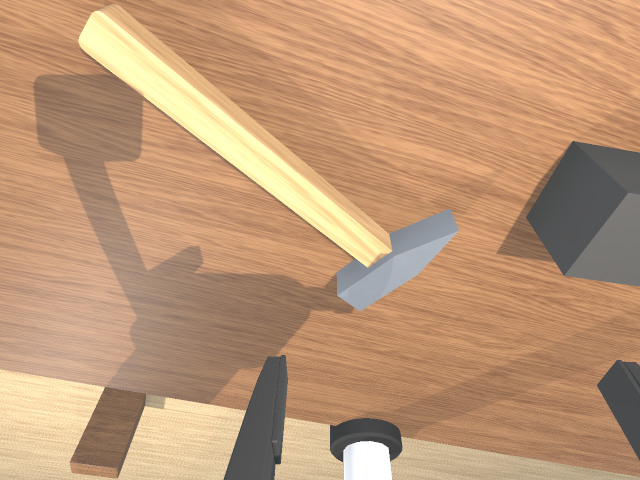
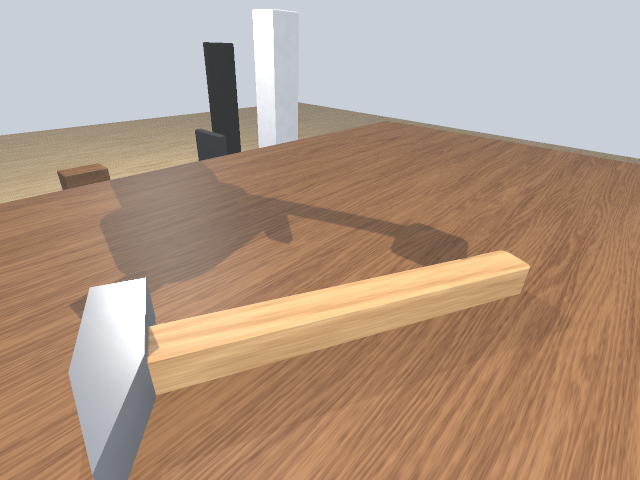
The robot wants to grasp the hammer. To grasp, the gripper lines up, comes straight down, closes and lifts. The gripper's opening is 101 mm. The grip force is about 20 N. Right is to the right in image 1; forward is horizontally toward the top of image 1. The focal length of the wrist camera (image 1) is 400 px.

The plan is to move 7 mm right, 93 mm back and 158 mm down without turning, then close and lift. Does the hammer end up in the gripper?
Yes

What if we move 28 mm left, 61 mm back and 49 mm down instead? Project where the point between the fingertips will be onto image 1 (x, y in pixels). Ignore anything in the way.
(345, 352)

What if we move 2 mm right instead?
(452, 370)

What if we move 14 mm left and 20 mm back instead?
(392, 401)
